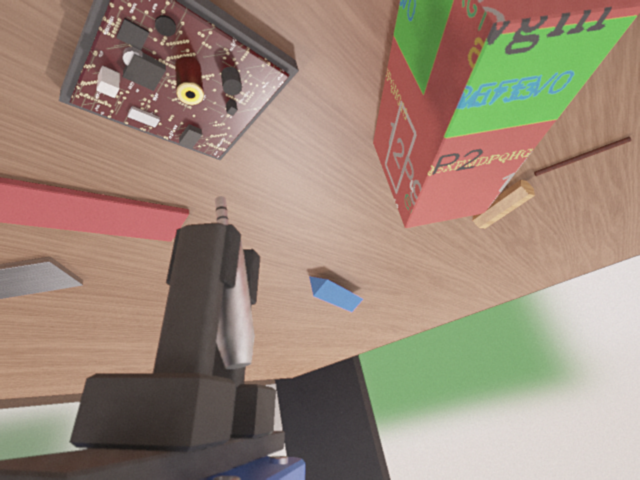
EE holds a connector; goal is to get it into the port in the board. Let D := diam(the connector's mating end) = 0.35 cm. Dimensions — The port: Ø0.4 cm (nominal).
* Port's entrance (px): (190, 94)
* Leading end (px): (220, 198)
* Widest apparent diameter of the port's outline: 12 px
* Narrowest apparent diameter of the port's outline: 9 px
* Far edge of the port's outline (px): (190, 99)
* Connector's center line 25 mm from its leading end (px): (228, 269)
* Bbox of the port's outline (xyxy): [184, 90, 196, 99]
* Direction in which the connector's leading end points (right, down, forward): [-0.21, -0.87, 0.45]
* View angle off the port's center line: 40 degrees
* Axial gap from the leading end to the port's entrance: 43.0 mm
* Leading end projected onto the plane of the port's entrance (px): (209, 103)
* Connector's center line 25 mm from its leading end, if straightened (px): (228, 269)
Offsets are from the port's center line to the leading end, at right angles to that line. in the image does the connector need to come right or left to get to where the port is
left
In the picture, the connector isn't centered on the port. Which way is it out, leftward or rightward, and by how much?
Rightward, 6.4 mm
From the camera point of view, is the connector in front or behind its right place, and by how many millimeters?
Behind, 3.7 mm
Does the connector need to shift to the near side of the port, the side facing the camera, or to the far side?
near
